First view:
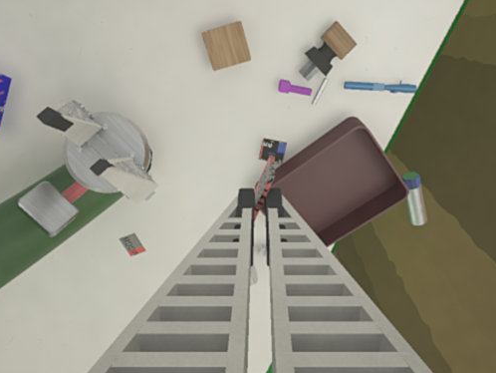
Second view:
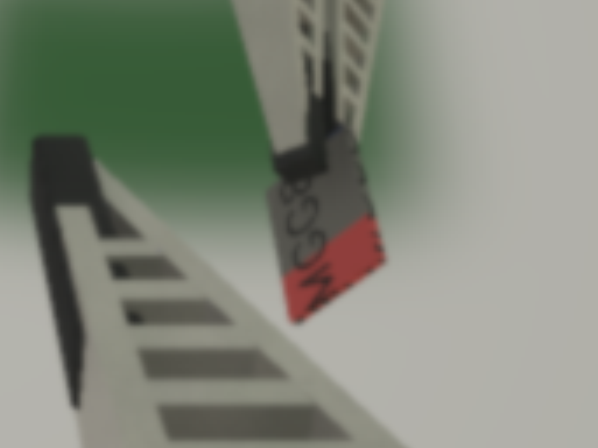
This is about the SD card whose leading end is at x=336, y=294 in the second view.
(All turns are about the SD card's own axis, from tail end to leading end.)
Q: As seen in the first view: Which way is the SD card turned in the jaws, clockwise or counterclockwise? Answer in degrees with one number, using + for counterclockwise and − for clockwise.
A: -22

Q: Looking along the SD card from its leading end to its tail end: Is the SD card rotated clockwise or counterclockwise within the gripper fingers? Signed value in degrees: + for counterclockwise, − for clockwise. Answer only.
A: +22
